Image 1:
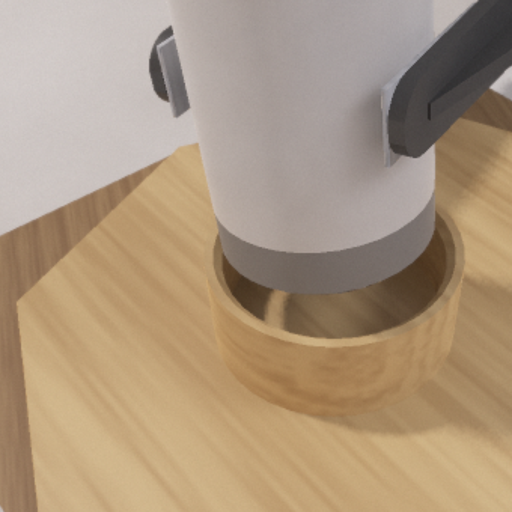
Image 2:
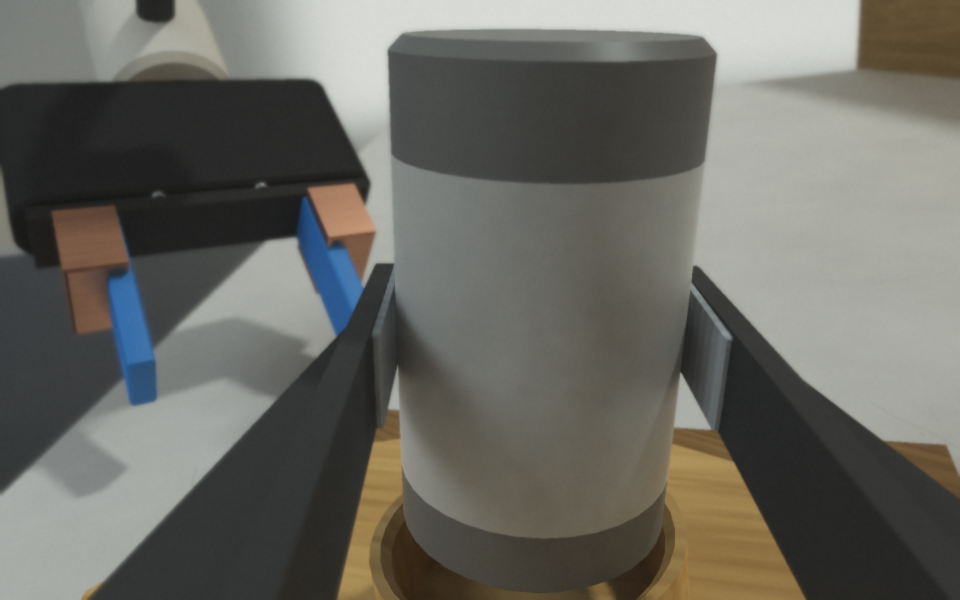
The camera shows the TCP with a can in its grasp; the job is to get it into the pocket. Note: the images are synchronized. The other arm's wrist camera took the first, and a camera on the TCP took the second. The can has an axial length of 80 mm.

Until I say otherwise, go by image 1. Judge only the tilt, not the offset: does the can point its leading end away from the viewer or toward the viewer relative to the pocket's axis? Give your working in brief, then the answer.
Leading end at (327, 232)
30 mm back along its center line: (312, 102)
If it were straight, that would be at (326, 109)
The difference has a component of 8.6 px away from the viewer
At about 3.06 px/mm, that's 8.6 / 3.06 = 2.8 mm
Its upper end leans asin(2.8 / 30) = 5° that way, so its leading end points toward the viewer
Answer: Toward

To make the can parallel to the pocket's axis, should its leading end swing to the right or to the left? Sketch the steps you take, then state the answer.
Leading end at (327, 232)
30 mm back along its center line: (312, 102)
If it were straight, that would be at (326, 109)
The difference has a component of 14.1 px to the left
At about 5.35 px/mm, that's 14.1 / 5.35 = 2.6 mm
Its upper end leans asin(2.6 / 30) = 5° that way, so its leading end points to the right
Answer: Left
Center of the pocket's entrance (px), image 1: (333, 248)
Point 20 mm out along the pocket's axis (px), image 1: (333, 173)
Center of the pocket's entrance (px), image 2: (525, 528)
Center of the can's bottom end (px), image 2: (531, 508)
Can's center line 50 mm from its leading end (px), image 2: (542, 238)
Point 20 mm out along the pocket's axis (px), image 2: (513, 430)
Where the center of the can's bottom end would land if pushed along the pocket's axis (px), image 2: (533, 527)
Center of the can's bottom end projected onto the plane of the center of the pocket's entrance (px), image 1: (327, 246)

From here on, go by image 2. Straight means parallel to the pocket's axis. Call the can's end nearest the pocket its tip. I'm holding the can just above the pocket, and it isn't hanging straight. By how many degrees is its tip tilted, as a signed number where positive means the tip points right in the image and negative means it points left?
-7°

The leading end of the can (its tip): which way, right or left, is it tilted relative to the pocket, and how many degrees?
Left, 7°
